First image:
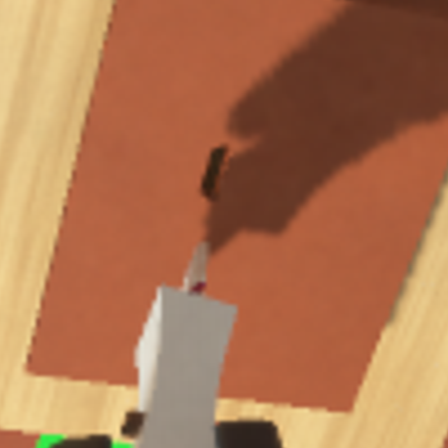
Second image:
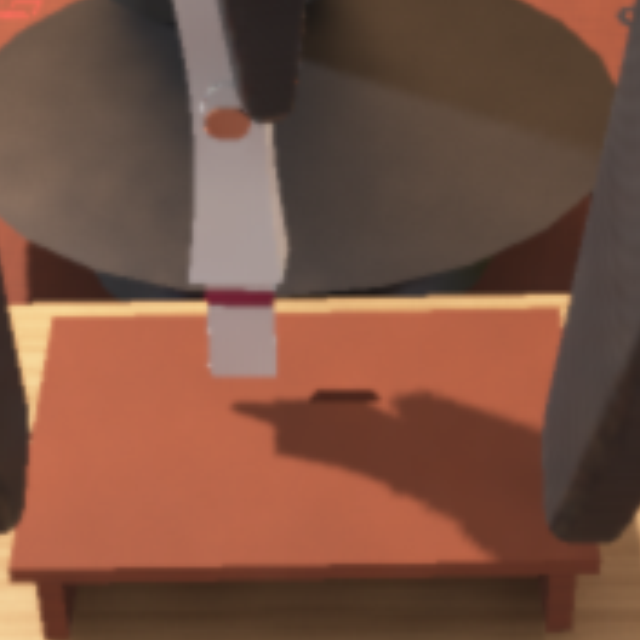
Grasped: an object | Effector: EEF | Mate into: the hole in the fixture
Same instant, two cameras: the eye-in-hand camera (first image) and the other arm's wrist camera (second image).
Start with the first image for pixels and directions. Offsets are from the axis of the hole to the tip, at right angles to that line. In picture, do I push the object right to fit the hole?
Yes
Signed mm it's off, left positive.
4 mm
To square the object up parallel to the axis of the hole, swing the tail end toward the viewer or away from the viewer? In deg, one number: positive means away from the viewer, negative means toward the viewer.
3
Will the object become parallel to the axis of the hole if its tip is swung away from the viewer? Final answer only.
No
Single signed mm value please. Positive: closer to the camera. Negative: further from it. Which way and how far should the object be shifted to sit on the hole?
11
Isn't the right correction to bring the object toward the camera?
Yes
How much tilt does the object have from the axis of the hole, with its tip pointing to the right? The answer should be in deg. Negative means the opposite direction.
8
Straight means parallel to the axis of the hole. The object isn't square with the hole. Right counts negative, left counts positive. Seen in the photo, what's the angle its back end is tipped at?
8°
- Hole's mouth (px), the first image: x=214, y=172
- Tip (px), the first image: x=195, y=263
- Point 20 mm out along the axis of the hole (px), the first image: x=229, y=264
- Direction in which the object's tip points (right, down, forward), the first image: [-0.01, -0.54, 0.84]
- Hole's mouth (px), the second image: x=344, y=395
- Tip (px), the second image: x=244, y=373
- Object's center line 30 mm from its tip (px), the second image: x=233, y=137
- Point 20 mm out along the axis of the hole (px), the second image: x=342, y=256
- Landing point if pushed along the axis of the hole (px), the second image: x=245, y=397
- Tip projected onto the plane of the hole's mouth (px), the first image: x=193, y=246
